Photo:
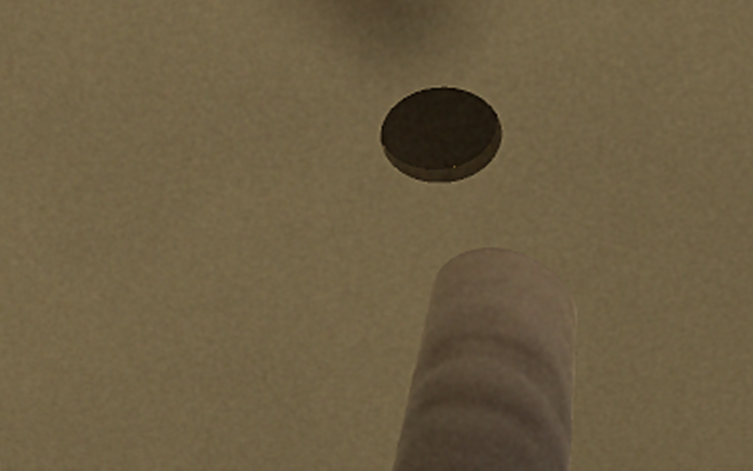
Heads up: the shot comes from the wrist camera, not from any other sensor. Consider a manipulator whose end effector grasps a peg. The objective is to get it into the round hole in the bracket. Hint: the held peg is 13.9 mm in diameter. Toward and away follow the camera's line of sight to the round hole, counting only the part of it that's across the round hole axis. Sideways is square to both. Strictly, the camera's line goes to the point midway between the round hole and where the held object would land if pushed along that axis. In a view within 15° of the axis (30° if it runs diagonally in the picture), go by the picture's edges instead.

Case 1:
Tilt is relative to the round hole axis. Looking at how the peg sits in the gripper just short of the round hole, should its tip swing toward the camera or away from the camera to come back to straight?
Its tip should swing 12° toward the camera.

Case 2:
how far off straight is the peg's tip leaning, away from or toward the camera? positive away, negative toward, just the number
+12°

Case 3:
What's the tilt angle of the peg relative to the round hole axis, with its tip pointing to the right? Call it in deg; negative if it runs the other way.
+13

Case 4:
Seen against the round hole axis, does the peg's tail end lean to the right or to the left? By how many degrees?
Left, 13°

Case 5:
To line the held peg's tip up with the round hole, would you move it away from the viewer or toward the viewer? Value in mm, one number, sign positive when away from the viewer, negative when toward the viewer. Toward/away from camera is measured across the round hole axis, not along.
0

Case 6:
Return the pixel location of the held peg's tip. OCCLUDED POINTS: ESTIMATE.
(502, 304)

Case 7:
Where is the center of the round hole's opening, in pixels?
(440, 135)

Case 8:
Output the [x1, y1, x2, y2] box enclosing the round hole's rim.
[380, 87, 501, 183]

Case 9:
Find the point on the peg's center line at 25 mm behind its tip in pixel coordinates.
(483, 450)

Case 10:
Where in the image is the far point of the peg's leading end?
(517, 357)

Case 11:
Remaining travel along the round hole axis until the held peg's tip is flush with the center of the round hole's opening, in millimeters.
31 mm

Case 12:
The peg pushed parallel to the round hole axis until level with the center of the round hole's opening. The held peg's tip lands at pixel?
(446, 137)

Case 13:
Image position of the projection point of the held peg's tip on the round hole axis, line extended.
(495, 302)

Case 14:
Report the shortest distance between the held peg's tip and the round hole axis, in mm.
1 mm
